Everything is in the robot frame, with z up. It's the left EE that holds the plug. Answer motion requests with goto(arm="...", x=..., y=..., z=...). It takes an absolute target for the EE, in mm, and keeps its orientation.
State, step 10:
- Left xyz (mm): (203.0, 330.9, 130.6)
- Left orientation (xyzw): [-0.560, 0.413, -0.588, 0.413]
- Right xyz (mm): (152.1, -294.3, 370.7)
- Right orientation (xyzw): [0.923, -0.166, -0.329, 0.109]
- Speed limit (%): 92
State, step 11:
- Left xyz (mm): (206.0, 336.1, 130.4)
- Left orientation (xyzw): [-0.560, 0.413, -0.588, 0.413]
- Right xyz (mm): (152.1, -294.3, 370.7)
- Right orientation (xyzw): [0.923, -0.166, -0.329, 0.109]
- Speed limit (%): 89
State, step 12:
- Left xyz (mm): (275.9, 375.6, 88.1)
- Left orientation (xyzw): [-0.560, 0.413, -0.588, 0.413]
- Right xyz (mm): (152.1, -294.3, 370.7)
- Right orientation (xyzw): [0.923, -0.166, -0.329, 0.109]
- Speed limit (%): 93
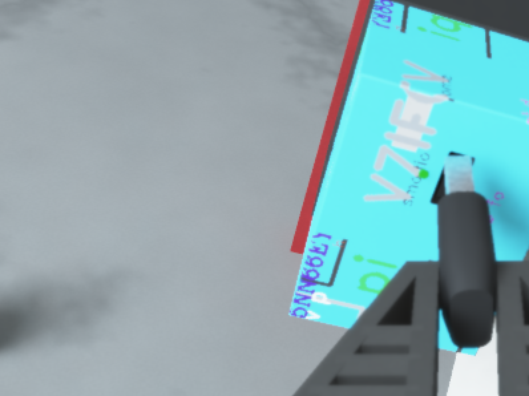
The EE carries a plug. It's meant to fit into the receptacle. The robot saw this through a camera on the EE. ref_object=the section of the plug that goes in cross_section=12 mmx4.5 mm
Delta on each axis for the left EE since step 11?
(69.9, 39.5, -42.3)
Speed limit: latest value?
93%
